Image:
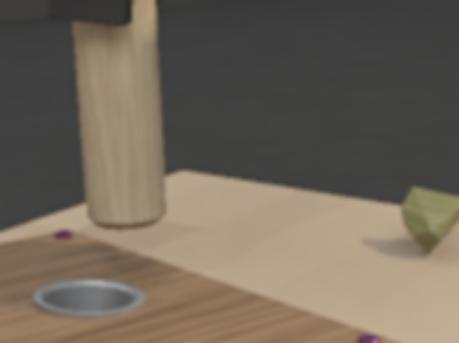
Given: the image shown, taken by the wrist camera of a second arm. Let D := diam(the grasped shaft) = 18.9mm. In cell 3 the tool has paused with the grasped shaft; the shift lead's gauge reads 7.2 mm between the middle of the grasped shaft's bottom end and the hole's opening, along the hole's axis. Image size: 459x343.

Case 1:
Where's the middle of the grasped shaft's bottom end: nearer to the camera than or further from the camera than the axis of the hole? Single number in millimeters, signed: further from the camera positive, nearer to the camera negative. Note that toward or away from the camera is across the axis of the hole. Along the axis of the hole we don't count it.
34.9

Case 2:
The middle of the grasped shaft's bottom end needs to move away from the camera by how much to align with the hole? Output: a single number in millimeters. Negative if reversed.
-34.9

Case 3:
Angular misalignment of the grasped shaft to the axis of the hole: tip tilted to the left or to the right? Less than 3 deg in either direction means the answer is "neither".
Right

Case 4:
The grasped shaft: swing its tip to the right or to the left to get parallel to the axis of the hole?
Left

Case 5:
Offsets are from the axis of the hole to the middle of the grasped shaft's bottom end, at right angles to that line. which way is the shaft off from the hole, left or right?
right

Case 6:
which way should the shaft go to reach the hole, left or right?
left

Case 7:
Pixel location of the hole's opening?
[89, 296]

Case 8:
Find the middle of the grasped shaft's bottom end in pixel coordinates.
[127, 222]

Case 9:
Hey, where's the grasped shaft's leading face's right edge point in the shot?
[158, 220]

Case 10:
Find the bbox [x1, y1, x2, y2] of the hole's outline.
[43, 282, 135, 310]

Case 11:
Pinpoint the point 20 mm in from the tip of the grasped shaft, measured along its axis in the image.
[122, 139]

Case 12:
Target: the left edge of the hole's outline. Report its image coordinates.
[43, 295]

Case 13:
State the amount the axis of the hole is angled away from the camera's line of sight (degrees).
72

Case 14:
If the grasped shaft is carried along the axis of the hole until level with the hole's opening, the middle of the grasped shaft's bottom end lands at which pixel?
[127, 251]

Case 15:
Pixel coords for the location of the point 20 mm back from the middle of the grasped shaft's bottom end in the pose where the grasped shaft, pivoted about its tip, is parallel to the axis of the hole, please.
[128, 139]
